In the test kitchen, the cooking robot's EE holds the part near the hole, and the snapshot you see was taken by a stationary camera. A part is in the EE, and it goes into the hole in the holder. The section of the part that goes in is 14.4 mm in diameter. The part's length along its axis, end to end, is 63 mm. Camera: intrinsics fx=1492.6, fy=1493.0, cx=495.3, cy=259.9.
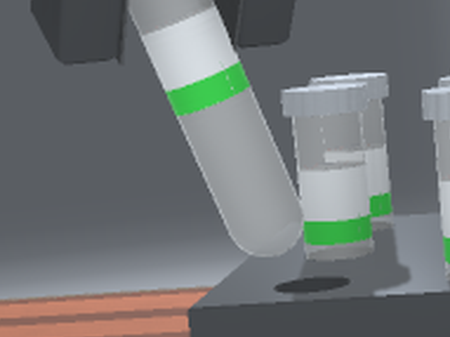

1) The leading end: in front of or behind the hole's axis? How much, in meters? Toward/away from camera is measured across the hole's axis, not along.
Can't tell exactly from this view: probably between 0.005 m in front and 0.005 m behind. A closer look or another angle would help.

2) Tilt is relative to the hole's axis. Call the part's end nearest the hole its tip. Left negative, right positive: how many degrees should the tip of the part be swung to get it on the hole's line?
-17°

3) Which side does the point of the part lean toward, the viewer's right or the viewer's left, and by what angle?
The viewer's right, 17°

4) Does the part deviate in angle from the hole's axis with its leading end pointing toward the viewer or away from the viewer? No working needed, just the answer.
away

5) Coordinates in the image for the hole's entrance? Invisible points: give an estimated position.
(312, 284)

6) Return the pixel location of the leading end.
(280, 252)

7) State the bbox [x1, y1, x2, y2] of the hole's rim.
[273, 276, 351, 293]

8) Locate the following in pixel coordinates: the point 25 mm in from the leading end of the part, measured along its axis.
(226, 130)

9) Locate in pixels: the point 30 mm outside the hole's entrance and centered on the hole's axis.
(296, 128)

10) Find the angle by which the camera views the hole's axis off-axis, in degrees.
79

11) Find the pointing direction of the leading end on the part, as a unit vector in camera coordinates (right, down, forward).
[0.35, 0.89, 0.28]

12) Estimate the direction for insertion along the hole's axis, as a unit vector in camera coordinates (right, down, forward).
[0.08, 0.98, 0.18]

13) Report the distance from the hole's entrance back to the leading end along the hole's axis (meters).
0.007

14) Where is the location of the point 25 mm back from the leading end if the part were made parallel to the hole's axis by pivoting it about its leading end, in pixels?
(266, 120)

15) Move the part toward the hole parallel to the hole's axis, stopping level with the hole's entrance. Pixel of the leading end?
(284, 290)

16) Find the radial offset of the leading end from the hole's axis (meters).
0.006
